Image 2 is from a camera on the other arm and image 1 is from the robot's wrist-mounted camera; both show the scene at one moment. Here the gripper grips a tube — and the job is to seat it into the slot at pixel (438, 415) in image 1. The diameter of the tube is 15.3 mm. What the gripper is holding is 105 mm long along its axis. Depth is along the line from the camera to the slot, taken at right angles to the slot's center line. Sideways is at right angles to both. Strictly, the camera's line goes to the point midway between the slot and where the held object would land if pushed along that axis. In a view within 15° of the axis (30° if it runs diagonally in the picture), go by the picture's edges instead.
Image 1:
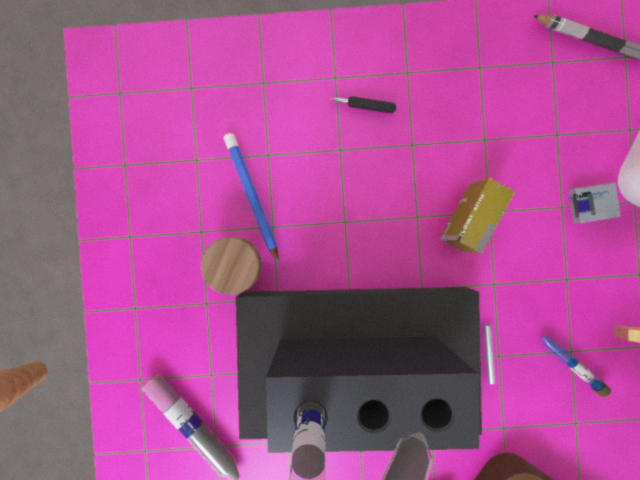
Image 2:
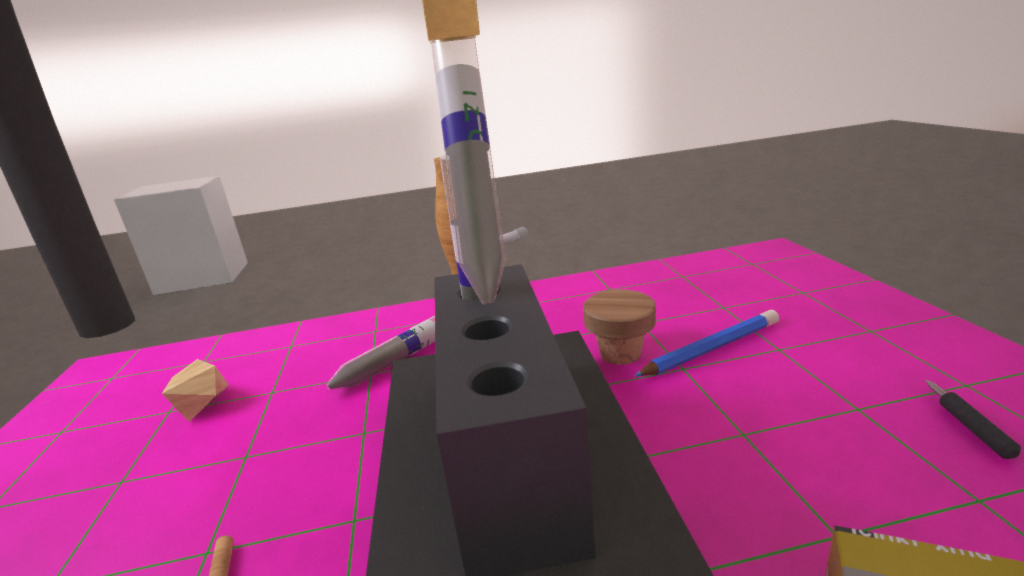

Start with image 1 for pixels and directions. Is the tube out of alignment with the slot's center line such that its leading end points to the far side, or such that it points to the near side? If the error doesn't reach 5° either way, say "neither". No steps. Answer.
far side
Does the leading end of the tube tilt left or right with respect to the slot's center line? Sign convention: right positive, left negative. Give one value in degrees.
+26
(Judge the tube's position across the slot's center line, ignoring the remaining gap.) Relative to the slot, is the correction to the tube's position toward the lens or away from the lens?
Away from the lens
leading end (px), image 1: (420,436)
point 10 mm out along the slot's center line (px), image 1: (445,426)
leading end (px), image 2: (488,303)
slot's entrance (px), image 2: (497,377)
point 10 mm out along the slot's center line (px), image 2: (493,350)
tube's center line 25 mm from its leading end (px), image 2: (478,228)
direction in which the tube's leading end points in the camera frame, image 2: [0.14, 0.98, -0.12]
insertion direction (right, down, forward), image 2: [0.11, 0.91, 0.40]
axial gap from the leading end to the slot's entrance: 18.4 mm
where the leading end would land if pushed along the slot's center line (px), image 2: (495,352)
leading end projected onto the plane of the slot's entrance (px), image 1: (409,413)
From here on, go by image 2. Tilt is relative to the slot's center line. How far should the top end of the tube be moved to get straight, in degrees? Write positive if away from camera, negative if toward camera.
-30°
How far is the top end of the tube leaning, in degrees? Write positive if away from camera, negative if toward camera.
+30°
